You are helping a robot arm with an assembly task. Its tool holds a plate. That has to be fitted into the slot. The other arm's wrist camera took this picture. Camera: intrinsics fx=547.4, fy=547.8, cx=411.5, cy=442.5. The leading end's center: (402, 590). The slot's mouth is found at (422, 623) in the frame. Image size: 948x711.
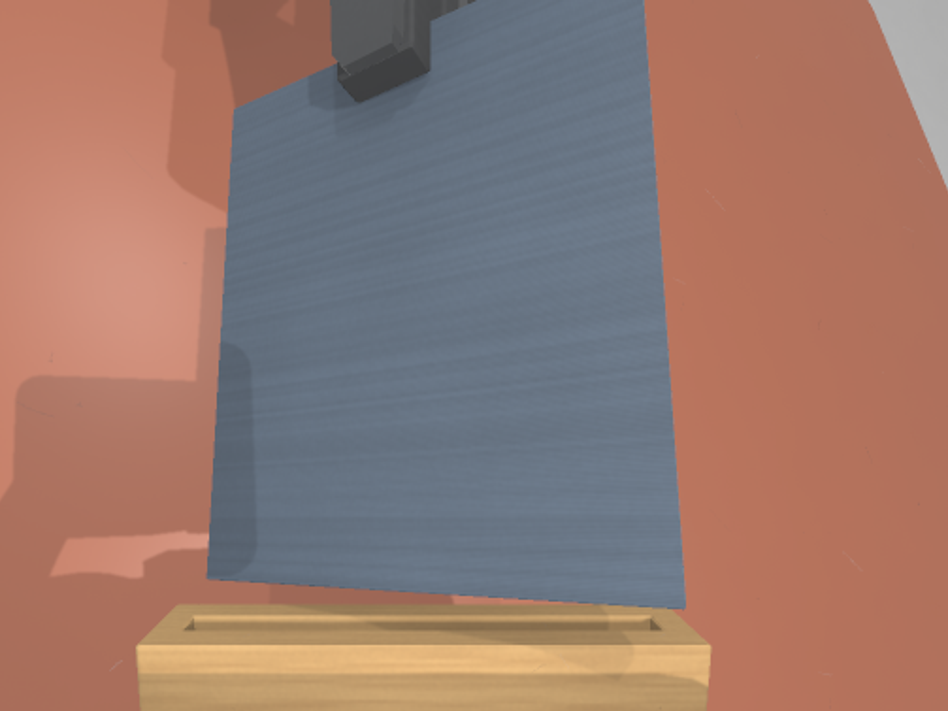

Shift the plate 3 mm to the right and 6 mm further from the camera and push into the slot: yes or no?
No. Tilt the plate's rear end 16.2° nearer to the camera, pivoting on its leading end. Roll it 26.6° anticlockwise, as seen from its rear end. Then make that move, and push it straight in.
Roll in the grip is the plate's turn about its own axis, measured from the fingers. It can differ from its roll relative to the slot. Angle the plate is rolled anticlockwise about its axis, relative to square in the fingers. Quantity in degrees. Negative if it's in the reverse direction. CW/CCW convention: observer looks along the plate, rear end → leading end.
2.8
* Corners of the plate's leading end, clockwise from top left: (206, 579), (224, 577), (686, 605), (686, 610)
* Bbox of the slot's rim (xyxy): [181, 616, 664, 630]
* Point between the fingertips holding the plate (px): (401, 100)
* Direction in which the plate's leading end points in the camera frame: [0.00, 0.99, -0.15]
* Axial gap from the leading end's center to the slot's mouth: 7 mm
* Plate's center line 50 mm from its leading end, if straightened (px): (401, 191)
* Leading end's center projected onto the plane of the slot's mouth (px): (402, 642)
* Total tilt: 16.2°
